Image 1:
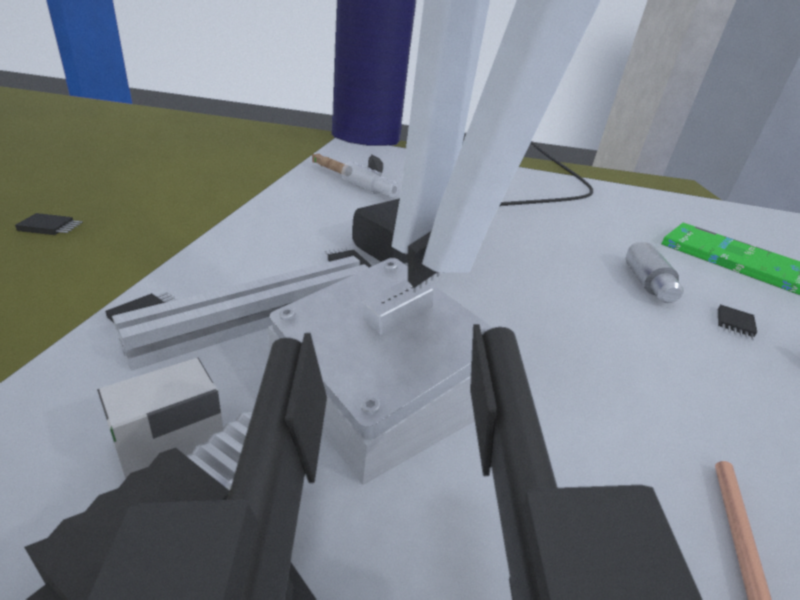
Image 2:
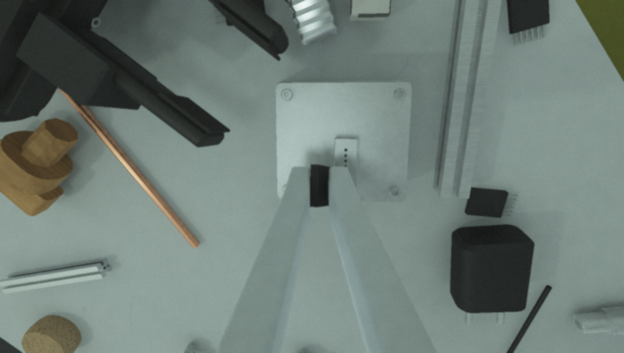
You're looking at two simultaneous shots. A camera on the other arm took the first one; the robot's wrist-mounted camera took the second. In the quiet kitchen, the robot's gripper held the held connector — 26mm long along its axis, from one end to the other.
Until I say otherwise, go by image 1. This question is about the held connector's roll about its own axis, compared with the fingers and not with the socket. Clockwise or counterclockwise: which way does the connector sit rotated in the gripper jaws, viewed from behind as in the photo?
Clockwise
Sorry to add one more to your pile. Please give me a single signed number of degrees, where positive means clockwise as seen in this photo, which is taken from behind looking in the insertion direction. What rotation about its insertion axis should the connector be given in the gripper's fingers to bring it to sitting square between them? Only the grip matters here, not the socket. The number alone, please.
-3.2
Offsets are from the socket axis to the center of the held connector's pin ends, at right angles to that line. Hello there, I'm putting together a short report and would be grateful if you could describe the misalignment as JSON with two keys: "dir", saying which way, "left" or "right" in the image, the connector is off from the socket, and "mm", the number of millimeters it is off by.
{"dir": "right", "mm": 11}
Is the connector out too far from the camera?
Yes
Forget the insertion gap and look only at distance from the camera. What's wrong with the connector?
Too far from the camera.
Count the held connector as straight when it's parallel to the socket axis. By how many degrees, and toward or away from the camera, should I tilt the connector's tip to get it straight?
21.5 degrees, toward the camera.
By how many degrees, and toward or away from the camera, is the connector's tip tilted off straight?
21.5 degrees, away from the camera.
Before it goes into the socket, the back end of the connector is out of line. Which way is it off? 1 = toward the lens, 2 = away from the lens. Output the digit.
1
